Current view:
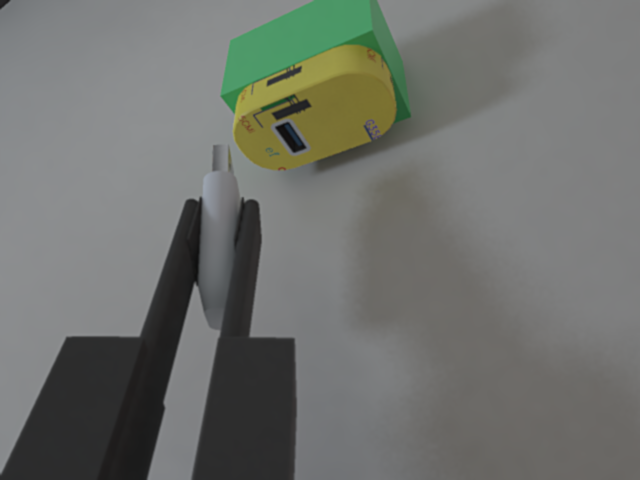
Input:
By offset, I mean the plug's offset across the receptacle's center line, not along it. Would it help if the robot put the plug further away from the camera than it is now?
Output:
Yes
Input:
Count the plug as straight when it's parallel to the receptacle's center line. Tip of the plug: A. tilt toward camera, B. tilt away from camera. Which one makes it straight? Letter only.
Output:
B
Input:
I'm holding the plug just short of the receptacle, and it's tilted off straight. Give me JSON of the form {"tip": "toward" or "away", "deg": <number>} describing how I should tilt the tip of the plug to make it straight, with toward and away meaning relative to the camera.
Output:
{"tip": "away", "deg": 2.9}
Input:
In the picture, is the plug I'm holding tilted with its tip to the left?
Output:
Yes
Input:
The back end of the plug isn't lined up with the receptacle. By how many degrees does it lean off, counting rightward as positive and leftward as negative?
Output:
+5.3°
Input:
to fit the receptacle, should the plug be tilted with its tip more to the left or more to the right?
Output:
right
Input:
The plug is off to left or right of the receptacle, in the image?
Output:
Left
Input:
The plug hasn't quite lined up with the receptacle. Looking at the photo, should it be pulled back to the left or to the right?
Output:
It should be pulled back to the right.
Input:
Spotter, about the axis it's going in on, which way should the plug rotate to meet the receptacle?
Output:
Counterclockwise
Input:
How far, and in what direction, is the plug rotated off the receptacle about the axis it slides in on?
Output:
26.9 degrees clockwise
